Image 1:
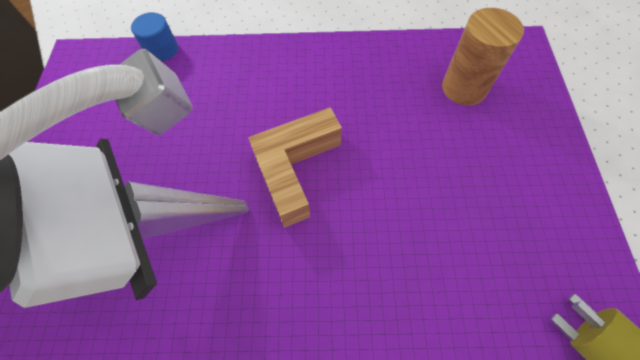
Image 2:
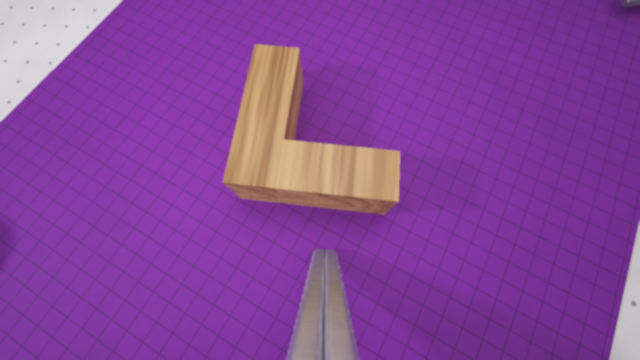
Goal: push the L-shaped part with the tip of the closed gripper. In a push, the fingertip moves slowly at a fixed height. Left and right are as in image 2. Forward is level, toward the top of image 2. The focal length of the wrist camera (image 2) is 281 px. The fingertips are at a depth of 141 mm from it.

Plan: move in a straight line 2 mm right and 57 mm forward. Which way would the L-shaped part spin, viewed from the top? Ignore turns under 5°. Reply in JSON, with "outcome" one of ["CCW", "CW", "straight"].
{"outcome": "CCW"}
